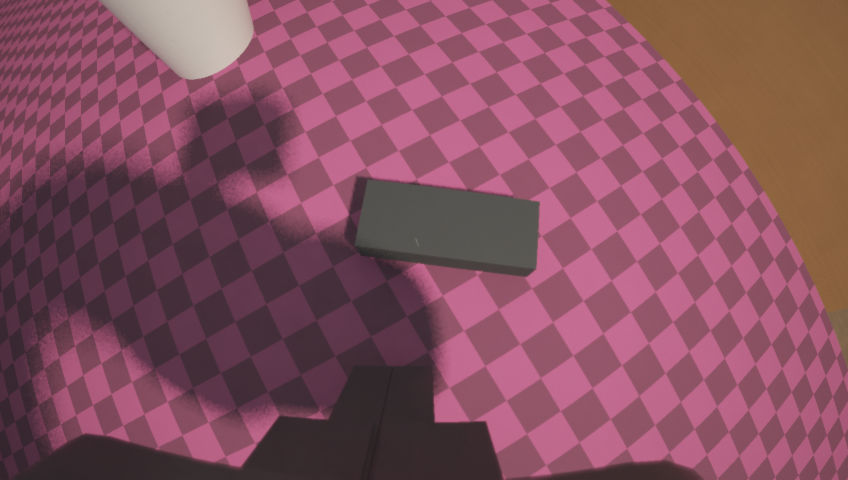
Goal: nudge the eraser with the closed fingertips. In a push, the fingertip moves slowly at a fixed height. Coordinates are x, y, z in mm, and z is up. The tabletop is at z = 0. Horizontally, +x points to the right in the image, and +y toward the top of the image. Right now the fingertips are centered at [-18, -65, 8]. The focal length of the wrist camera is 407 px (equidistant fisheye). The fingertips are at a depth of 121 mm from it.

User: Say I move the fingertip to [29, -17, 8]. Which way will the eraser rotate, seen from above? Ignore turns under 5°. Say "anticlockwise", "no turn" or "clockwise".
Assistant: anticlockwise

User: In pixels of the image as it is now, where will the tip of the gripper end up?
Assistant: [535, 246]
